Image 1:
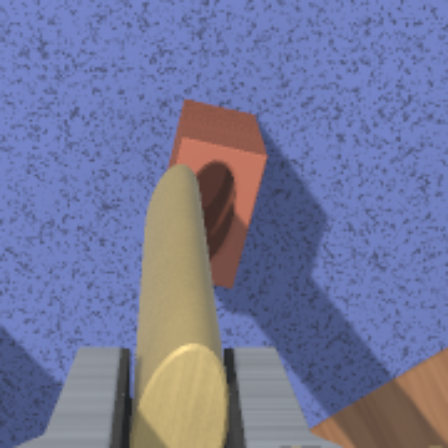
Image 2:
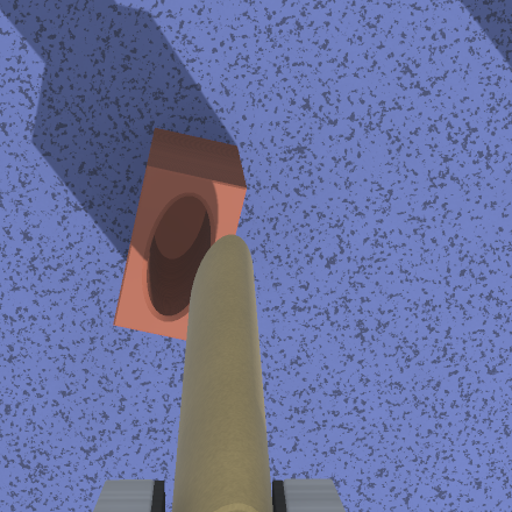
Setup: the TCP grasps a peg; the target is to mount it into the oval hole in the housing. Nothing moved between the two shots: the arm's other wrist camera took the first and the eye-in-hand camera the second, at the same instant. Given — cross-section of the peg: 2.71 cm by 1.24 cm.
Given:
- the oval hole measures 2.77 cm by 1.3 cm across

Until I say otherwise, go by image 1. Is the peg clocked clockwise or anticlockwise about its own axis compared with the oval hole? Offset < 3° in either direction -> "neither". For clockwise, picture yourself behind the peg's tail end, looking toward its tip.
neither
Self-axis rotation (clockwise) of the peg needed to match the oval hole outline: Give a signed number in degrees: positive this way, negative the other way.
2
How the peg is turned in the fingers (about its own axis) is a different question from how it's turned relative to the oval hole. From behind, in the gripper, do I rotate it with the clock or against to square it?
against
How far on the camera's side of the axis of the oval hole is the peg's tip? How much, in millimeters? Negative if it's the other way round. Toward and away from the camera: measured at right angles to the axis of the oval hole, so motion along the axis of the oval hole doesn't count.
4.0
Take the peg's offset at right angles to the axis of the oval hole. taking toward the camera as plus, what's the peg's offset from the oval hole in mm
+4.0 mm
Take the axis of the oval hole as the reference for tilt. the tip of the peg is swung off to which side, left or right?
left
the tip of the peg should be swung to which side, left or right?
right
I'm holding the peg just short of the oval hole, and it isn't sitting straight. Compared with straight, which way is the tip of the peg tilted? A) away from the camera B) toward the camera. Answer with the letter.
A
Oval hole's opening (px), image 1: (208, 215)
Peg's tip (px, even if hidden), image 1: (172, 218)
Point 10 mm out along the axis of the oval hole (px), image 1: (208, 227)
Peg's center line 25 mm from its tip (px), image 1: (172, 250)
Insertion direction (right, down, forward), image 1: [0.04, -0.29, 0.96]
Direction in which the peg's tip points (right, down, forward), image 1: [0.02, -0.25, 0.97]
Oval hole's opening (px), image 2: (178, 258)
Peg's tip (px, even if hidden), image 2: (221, 296)
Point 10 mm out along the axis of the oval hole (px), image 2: (177, 271)
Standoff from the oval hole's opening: 14.8 mm
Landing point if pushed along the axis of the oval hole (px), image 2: (219, 275)
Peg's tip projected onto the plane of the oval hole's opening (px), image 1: (173, 200)
